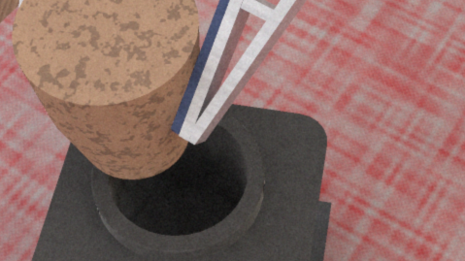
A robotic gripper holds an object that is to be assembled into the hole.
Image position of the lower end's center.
x=135, y=130
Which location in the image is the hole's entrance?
x=177, y=172
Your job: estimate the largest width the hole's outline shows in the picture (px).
140
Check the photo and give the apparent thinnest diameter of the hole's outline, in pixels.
120
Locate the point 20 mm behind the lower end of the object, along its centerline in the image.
x=121, y=81
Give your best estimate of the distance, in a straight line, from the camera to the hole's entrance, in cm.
18.1 cm
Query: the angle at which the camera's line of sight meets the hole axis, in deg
30
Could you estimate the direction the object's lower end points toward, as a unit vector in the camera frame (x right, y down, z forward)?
[0.04, 0.40, 0.91]
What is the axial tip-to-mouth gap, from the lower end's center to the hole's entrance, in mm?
8
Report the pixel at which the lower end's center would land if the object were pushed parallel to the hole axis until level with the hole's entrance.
x=139, y=148
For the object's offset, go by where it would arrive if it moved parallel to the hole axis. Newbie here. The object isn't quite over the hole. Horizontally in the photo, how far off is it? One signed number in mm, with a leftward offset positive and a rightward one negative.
+8 mm
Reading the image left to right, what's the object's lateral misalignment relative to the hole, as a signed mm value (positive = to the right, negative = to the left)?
-8 mm
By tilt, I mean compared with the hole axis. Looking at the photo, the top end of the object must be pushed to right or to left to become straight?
right
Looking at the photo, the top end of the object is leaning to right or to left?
left
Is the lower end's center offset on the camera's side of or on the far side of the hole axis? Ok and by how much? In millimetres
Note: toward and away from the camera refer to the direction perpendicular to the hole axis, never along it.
9 mm to the far side
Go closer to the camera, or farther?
Closer.
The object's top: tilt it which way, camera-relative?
Away from the camera.
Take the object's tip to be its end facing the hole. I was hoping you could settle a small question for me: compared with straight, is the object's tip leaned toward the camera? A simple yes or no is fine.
No
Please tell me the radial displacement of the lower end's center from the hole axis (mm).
12
